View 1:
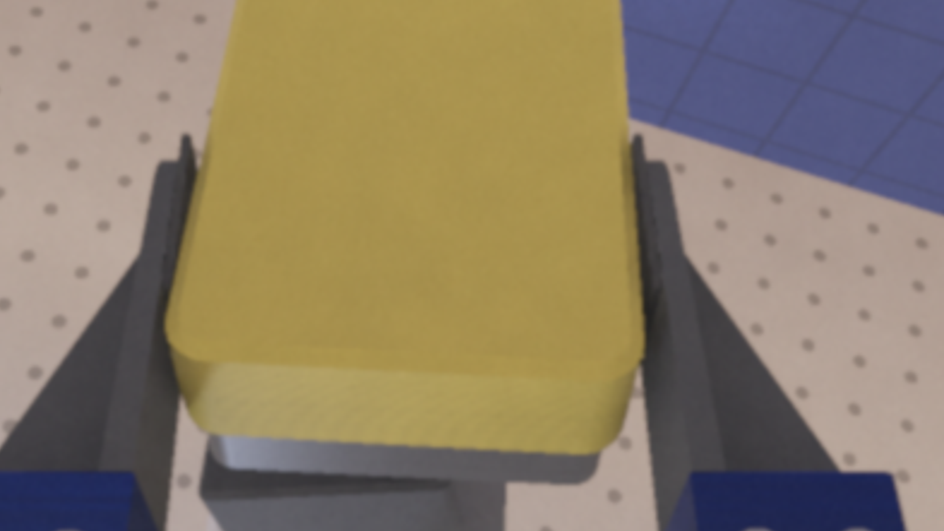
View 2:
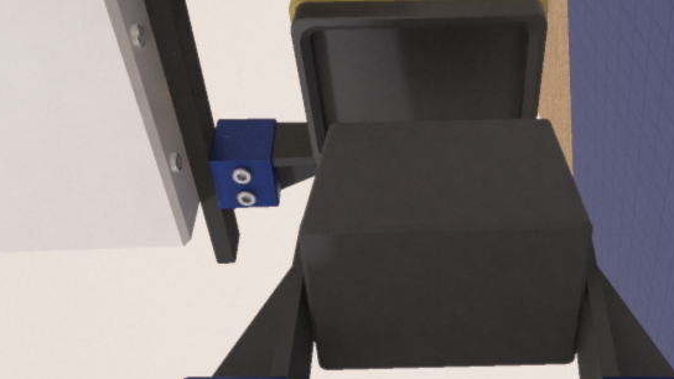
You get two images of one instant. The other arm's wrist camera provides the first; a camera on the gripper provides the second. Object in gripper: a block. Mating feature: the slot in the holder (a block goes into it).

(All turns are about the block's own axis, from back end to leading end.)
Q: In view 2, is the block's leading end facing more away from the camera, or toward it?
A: Away

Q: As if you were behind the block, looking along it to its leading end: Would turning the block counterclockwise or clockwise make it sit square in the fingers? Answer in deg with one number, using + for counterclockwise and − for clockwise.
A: -0.5
